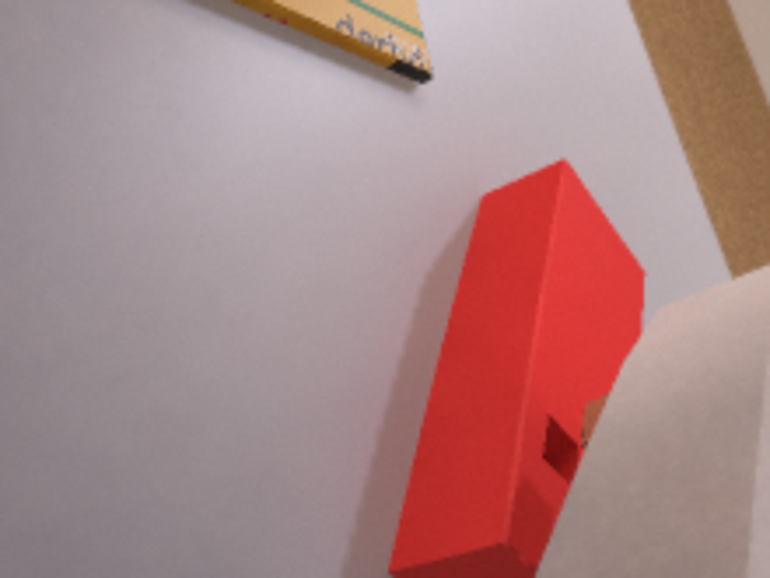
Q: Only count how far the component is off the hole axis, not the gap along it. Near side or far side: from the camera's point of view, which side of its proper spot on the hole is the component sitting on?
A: Near side

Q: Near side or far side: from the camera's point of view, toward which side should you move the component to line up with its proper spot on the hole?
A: Far side
